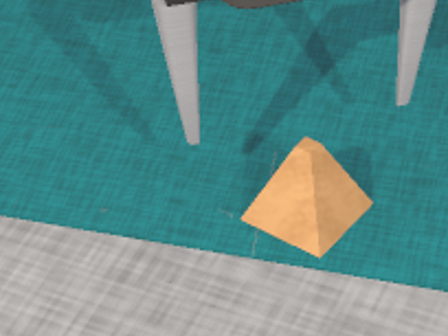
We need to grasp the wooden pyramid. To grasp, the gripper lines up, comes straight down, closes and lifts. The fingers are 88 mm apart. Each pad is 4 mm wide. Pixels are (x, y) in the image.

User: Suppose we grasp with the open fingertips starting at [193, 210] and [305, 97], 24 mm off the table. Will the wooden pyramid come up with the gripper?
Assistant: No.
